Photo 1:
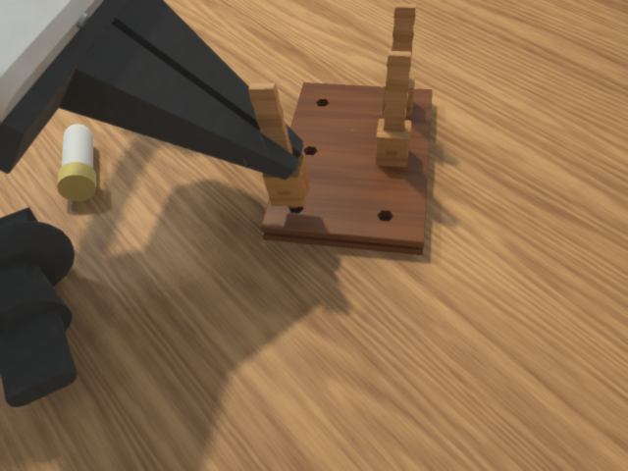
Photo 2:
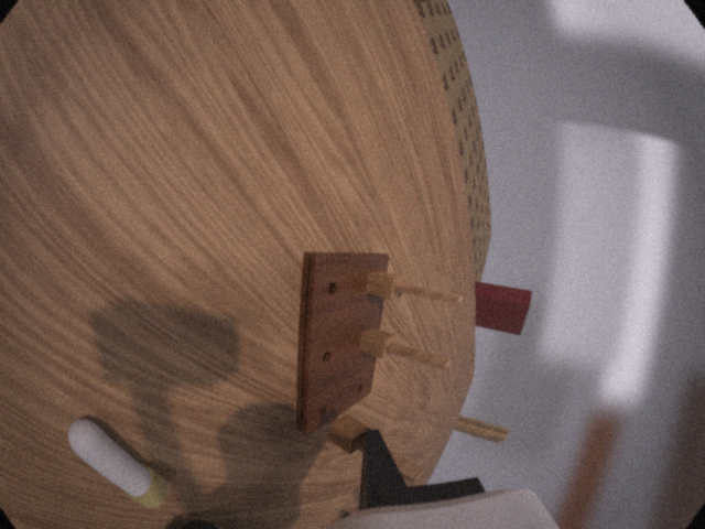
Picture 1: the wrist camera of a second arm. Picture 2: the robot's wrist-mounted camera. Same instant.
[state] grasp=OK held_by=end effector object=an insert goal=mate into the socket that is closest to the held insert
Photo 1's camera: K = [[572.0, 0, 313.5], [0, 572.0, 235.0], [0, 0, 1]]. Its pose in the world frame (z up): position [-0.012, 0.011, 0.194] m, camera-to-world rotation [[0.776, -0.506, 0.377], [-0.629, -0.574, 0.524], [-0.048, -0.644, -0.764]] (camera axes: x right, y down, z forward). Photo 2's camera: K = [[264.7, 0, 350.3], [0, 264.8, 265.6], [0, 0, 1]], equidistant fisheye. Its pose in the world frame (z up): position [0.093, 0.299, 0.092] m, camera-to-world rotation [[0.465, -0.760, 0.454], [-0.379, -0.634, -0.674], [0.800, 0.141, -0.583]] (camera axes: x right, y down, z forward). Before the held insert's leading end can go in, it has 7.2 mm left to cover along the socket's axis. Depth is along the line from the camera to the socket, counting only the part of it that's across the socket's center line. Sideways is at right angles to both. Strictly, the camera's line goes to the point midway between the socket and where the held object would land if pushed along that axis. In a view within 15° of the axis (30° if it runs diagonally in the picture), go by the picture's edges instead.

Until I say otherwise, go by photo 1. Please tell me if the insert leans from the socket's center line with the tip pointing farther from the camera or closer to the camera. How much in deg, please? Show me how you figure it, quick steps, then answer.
If it were straight, the insert would be seen about 44° from end-on
It's seen about 44° from end-on
Its tail end leans 44 - 44 = 0°
Answer: 0°
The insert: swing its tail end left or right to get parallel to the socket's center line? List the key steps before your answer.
Tip at [293, 203]
50 mm back along its center line: [268, 110]
If it were straight, that would be at [282, 108]
The difference has a component of 14.7 px left
At about 2.76 px/mm, that's 14.7 / 2.76 = 5.3 mm
Its tail end leans asin(5.3 / 50) = 6° that way, so its tip points right
Answer: right
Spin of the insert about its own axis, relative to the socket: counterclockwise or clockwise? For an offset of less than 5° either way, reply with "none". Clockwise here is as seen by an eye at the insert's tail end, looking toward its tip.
none
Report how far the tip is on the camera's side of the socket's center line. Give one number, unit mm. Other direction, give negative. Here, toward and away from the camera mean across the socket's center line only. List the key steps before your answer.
Photo 1: tip at [293, 203], socket at [296, 207]
Photo 2: tip at [331, 421], socket at [322, 411]
Let g be the gap along the axis, d the offset away from photo 1's camera, and s the offset to the right in photo 1
s ≈ -1.1 mm
In photo 1 it looks 2.2 mm out along the axis: 0.68 g + 0.73 d = 2.2
In photo 2 it looks 7.6 mm out along the axis: 0.87 g - 0.44 d + 0.25 s = 7.6
Solving: g = 7.2 mm, d = -3.7 mm
Answer: 3.7
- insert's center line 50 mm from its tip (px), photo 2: [401, 466]
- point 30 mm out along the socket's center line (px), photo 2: [364, 434]
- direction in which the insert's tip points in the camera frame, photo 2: [-0.73, -0.17, 0.66]
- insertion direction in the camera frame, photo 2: [-0.80, -0.14, 0.58]
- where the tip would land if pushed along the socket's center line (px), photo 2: [322, 416]
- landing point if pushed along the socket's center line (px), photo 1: [294, 214]
